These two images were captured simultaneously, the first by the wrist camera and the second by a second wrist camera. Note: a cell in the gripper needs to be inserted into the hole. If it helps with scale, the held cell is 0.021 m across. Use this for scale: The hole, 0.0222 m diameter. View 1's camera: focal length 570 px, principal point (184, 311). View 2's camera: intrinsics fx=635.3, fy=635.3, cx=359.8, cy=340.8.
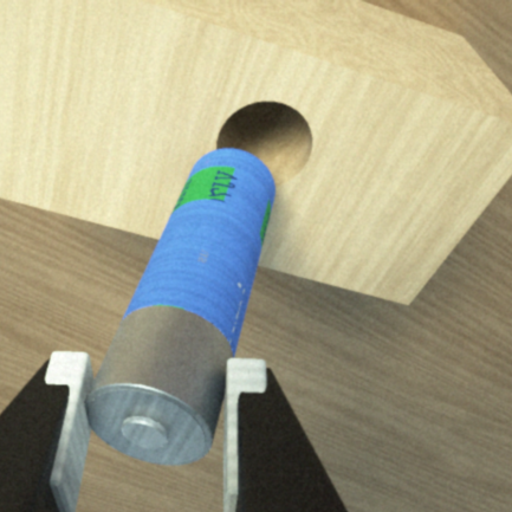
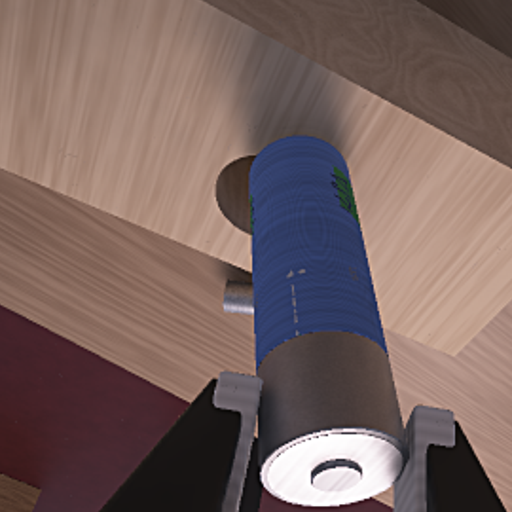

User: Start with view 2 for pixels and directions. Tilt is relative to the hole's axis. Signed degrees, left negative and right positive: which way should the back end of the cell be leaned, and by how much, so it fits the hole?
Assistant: -11°

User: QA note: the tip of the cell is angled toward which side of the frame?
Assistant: Left

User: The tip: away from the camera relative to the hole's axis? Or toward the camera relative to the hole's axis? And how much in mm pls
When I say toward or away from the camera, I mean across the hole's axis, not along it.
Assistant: toward, 10 mm

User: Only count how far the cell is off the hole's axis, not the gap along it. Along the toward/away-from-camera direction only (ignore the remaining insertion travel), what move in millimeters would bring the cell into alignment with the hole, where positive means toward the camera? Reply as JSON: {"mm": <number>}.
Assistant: {"mm": -10}
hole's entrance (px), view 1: (264, 147)
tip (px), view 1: (231, 187)
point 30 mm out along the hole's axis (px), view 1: (271, 222)
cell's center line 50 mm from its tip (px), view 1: (178, 337)
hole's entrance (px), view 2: (264, 199)
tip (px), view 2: (299, 179)
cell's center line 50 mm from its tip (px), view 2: (322, 361)
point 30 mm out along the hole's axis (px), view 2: (239, 291)
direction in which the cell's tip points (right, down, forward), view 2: [-0.14, -0.75, 0.65]
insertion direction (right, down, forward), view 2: [0.06, -0.73, 0.68]
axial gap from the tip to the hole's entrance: 3 mm
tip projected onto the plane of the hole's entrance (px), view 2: (301, 171)
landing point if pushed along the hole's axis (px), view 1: (231, 181)
